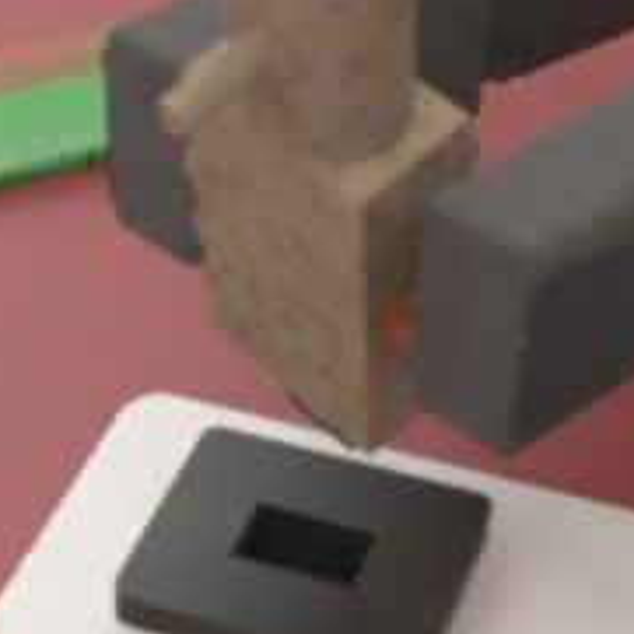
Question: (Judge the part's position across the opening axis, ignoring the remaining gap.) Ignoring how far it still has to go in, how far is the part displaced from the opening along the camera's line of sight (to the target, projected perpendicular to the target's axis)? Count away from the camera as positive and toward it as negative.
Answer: +3.9 mm

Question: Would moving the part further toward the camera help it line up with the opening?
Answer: Yes

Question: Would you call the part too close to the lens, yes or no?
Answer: No

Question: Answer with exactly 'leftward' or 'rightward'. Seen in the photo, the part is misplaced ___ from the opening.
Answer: rightward

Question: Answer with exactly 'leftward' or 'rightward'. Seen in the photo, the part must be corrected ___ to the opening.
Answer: leftward

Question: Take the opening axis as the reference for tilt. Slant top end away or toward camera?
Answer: away

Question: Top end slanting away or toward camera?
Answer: toward

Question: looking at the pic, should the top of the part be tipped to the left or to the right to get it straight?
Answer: right

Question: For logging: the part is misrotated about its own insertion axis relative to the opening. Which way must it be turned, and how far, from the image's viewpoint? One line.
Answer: counterclockwise 27 degrees

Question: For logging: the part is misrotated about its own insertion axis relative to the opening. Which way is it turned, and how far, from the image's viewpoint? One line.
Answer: clockwise 27 degrees
